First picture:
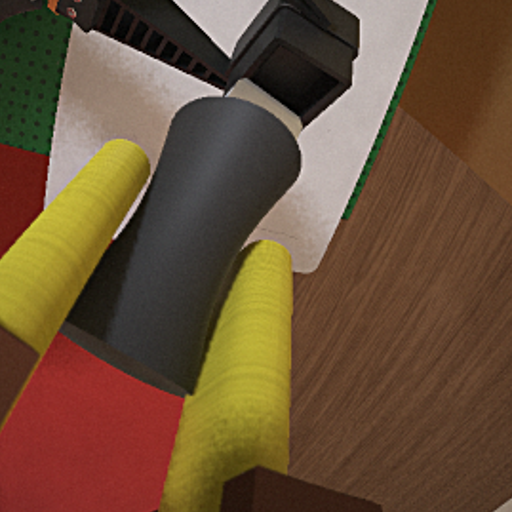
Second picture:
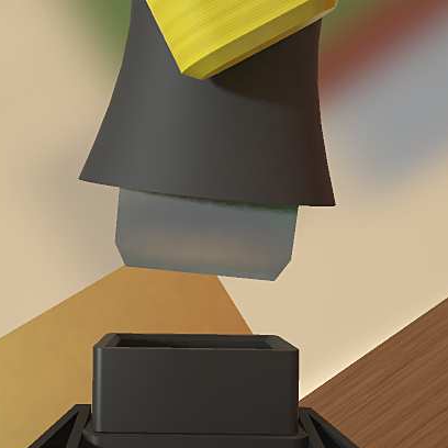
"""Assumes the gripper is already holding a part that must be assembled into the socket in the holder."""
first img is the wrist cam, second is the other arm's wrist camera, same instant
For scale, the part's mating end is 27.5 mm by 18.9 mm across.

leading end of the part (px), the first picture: (250, 119)
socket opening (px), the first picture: (282, 95)
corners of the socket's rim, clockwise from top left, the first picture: (279, 47), (339, 84), (284, 134), (230, 105)
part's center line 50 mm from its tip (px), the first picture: (156, 283)
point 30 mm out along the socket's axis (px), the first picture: (263, 180)
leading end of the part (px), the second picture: (198, 264)
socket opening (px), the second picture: (193, 340)
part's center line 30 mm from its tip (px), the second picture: (218, 82)
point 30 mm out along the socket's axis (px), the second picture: (196, 175)
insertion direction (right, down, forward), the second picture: [-0.01, 1.00, 0.01]
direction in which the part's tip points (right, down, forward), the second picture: [-0.10, 0.98, 0.19]
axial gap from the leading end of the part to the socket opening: 13.7 mm
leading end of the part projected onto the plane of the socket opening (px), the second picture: (197, 345)
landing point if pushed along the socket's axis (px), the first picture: (260, 83)

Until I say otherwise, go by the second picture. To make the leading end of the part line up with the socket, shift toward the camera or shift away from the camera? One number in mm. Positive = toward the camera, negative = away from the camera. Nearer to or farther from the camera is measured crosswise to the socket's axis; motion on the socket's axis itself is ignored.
-7.2

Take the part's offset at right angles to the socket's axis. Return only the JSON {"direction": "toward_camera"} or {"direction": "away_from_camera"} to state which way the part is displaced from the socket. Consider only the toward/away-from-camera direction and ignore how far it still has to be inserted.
{"direction": "toward_camera"}

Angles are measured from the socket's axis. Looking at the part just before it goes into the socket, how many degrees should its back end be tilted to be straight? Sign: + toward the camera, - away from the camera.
-10°

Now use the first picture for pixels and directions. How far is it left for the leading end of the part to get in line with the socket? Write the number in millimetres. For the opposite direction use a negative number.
-6.8

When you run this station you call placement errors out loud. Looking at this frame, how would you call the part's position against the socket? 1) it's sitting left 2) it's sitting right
1
